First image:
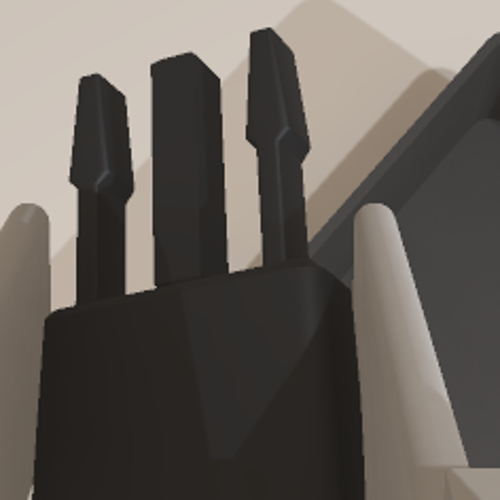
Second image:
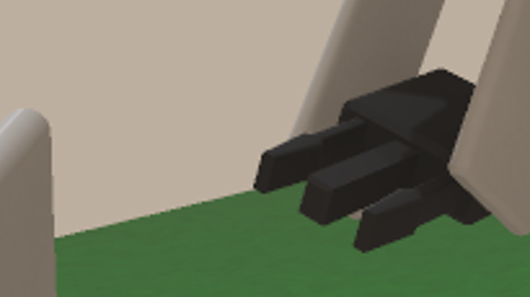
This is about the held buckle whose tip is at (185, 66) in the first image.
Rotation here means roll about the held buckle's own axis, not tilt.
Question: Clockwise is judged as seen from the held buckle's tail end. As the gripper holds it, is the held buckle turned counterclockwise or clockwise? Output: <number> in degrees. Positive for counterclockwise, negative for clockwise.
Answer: 24

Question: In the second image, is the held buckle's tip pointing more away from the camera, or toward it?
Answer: toward

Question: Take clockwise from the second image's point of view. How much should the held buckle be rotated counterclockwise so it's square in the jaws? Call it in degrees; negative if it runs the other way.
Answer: 24

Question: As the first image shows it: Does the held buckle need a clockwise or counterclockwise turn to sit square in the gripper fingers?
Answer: clockwise

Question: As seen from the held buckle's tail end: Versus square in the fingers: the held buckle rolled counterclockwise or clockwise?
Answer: counterclockwise
